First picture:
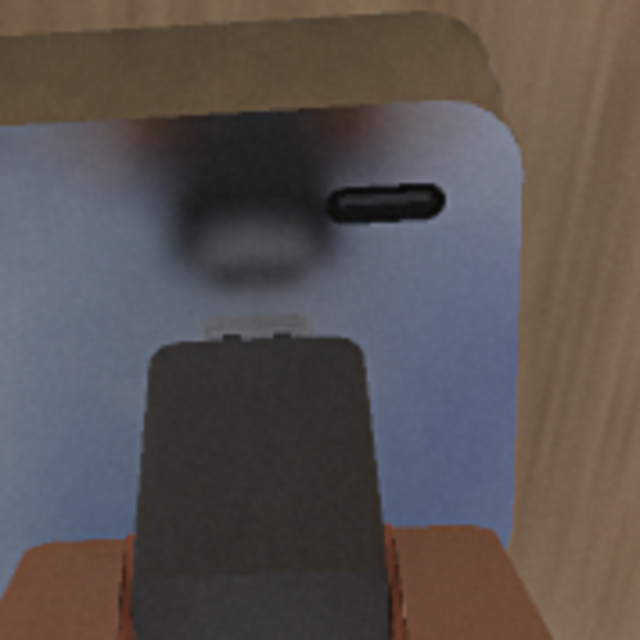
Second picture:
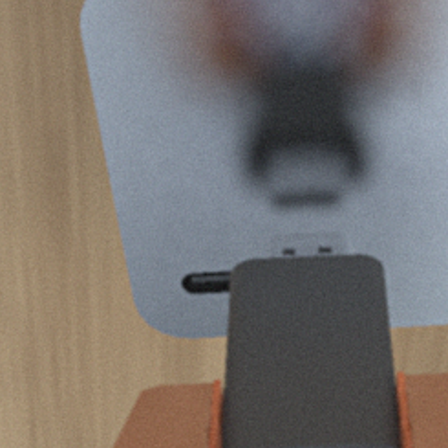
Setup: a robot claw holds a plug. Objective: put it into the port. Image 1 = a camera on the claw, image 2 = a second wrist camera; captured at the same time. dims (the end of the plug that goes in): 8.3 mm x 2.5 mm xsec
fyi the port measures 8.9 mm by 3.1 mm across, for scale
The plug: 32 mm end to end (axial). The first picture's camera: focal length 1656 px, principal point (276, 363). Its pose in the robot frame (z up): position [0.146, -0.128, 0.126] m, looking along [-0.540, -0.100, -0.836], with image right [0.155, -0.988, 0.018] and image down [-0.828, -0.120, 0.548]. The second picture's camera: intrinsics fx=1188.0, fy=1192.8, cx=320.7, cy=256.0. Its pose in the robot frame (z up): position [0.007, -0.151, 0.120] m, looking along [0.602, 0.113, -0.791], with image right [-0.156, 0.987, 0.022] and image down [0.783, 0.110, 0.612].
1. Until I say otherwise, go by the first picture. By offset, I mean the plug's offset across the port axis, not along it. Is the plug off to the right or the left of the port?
It's off to the left.
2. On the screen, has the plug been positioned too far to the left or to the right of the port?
It has been positioned too far to the left.
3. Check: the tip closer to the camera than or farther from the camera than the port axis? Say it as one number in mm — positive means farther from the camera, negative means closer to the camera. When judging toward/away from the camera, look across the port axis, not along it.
7.5
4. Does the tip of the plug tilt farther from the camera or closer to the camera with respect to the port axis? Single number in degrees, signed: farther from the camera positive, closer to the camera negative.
0
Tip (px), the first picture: (256, 327)
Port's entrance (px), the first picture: (385, 204)
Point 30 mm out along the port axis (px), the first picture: (422, 443)
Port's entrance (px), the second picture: (221, 282)
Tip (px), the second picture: (307, 241)
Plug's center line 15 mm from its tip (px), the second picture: (309, 337)
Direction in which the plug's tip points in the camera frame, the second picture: [-0.02, -0.61, 0.79]
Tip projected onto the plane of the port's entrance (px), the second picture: (306, 220)
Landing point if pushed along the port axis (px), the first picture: (256, 302)
